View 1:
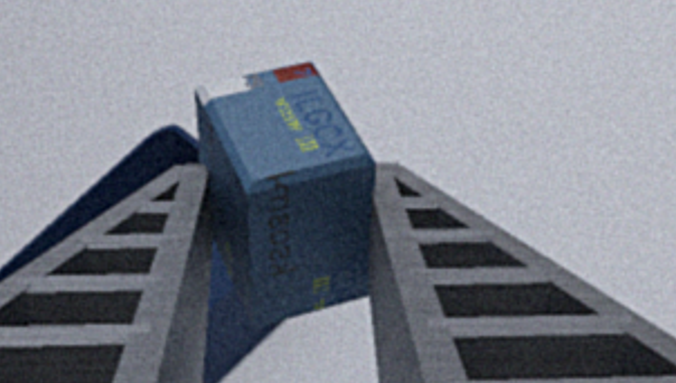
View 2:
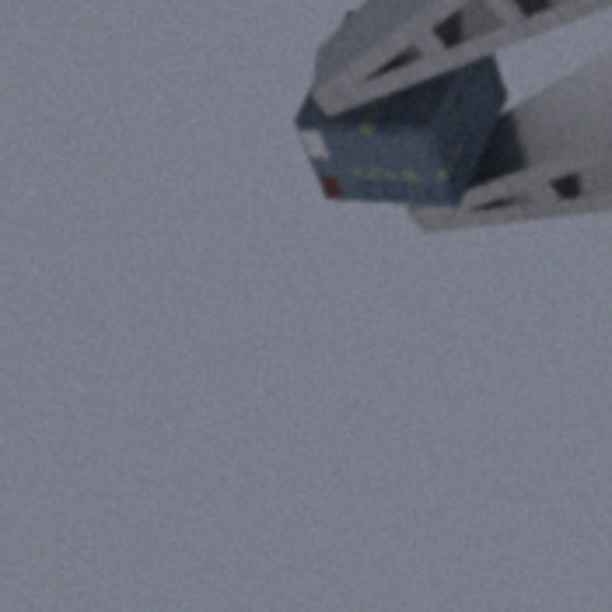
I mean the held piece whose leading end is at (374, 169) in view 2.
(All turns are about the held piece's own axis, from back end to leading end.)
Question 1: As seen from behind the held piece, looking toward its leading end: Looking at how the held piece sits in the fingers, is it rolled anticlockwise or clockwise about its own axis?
Anticlockwise

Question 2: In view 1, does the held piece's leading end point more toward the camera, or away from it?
Away
